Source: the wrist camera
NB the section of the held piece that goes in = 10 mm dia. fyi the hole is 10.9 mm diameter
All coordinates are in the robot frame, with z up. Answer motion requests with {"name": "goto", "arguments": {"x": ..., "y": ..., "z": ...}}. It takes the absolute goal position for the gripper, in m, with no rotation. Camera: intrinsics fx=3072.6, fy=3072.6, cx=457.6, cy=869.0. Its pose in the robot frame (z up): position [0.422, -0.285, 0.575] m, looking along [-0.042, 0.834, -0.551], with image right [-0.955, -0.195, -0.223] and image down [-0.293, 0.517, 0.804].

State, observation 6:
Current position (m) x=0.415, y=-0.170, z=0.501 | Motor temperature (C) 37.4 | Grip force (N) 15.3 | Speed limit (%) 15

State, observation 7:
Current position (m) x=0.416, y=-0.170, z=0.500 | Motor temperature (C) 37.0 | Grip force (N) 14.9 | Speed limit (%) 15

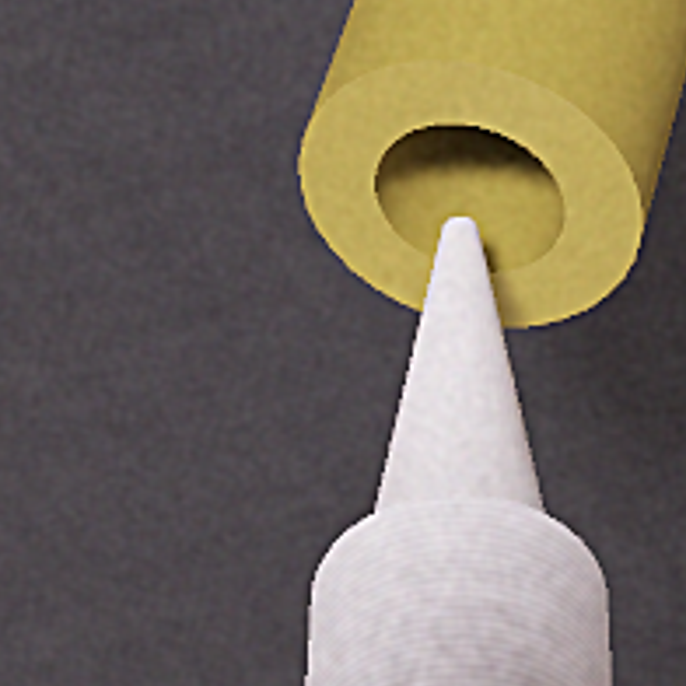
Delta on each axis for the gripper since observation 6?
x=0.001, y=0.000, z=-0.001

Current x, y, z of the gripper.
x=0.416, y=-0.170, z=0.500

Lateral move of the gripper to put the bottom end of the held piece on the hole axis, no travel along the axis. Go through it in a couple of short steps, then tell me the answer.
Now at x=0.416, y=-0.170, z=0.500
Move by x=0.000, y=-0.001, z=0.000
x: 0.416 + 0.000 = 0.416
y: -0.170 - 0.001 = -0.171
z: 0.500 + 0.000 = 0.500
Answer: {"name": "goto", "arguments": {"x": 0.416, "y": -0.171, "z": 0.500}}
